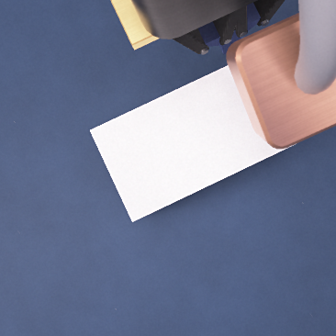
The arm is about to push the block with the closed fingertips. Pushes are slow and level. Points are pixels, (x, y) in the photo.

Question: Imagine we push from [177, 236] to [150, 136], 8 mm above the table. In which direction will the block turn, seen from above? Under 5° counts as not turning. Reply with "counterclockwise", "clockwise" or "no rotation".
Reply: clockwise
